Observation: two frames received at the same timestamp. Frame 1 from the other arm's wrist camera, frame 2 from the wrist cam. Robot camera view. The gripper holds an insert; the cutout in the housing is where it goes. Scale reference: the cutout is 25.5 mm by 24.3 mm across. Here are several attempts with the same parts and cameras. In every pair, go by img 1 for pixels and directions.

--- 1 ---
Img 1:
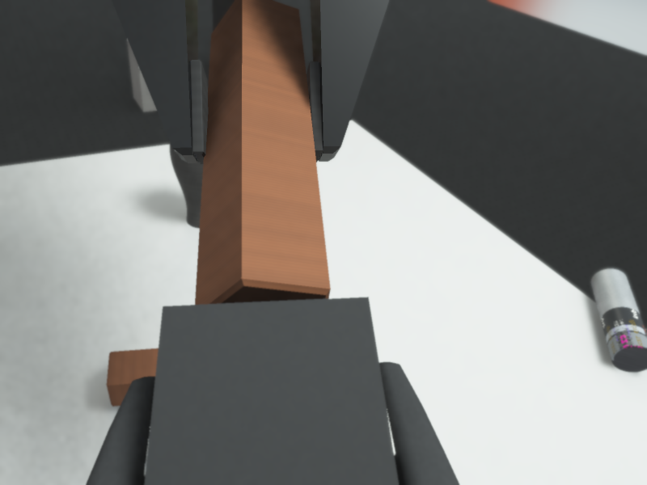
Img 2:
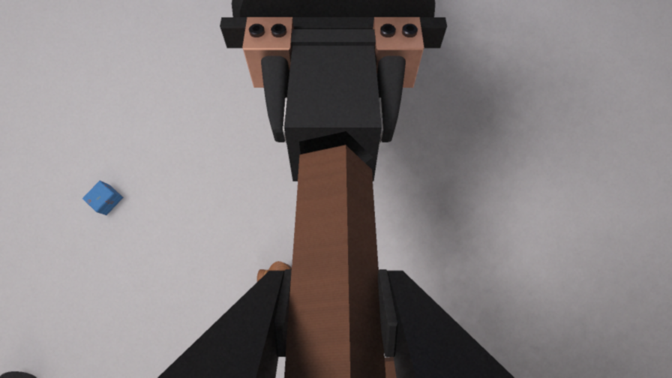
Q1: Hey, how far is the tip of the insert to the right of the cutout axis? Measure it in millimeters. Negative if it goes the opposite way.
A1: 0

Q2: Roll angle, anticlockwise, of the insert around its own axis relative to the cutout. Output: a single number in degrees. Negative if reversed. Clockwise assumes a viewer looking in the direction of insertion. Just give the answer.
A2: 0

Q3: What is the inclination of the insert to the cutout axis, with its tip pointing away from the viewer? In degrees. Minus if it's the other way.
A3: 0
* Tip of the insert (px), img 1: x=268, y=316
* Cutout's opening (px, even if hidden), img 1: x=269, y=339
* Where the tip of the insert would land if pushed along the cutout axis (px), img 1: x=269, y=339
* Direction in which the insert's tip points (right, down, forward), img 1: [0.09, 0.83, -0.55]

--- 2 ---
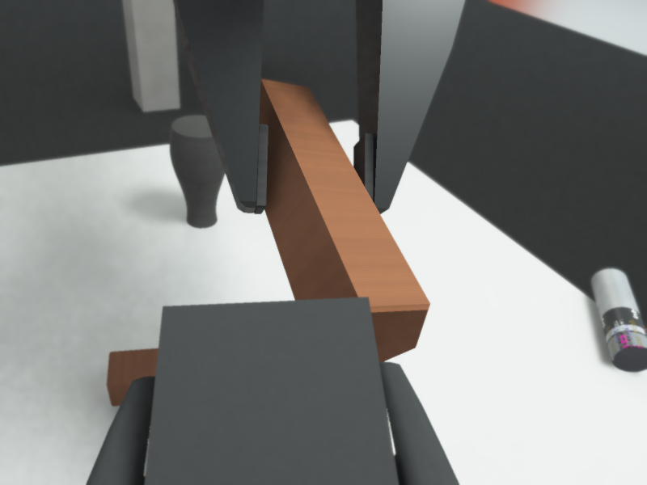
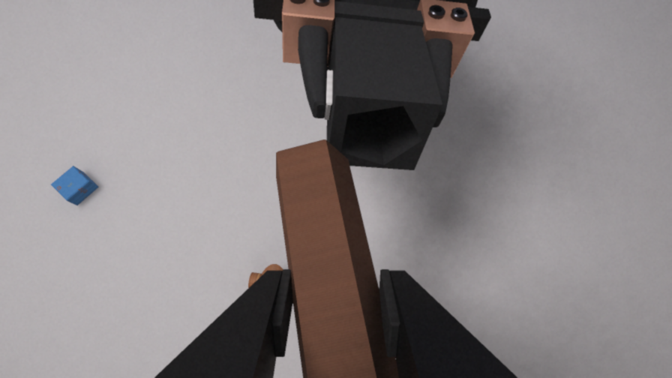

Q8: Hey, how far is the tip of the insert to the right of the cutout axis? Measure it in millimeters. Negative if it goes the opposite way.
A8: 19

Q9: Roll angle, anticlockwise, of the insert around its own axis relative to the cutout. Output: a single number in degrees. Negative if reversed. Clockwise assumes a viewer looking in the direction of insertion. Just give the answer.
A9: -1

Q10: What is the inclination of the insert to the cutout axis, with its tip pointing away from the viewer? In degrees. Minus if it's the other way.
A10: -8
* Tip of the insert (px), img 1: x=377, y=341
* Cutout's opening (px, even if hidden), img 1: x=269, y=339
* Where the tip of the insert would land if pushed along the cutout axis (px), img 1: x=379, y=354
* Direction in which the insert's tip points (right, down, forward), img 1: [0.30, 0.70, -0.64]
